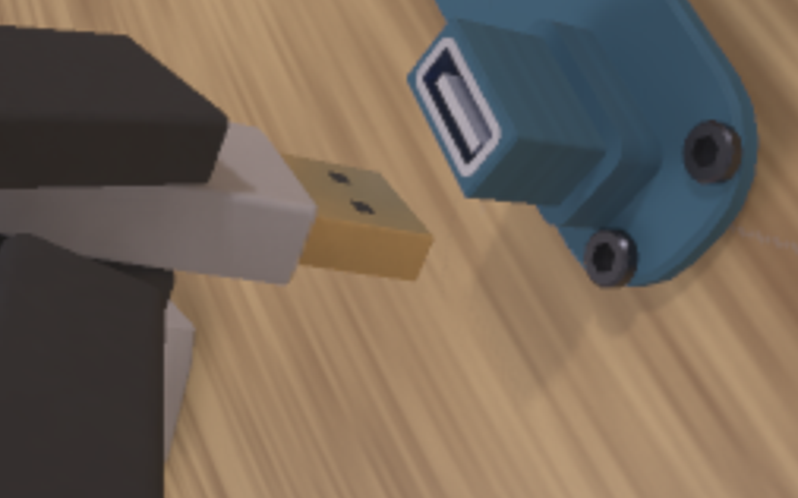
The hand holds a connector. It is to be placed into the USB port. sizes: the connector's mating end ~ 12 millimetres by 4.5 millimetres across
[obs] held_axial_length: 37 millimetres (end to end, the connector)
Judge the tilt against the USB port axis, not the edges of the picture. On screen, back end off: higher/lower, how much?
Higher, 4°
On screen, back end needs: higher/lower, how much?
Lower, 4°
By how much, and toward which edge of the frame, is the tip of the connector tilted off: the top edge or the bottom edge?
4° toward the bottom edge
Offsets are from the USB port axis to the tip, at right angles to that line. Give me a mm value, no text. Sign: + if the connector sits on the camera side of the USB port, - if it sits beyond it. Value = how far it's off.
10.8
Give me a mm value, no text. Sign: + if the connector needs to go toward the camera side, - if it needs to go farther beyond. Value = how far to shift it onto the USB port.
-10.8
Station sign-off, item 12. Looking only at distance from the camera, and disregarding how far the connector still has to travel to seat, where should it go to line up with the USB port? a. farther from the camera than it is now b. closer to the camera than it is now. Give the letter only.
a
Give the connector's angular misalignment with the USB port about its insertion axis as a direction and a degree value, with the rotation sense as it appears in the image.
anticlockwise 21 deg
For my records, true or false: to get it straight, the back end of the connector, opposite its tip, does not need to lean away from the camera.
True
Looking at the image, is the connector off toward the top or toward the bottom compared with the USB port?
It's off toward the bottom of the image.
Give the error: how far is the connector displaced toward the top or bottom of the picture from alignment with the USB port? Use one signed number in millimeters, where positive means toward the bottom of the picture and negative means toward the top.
+11.7 mm
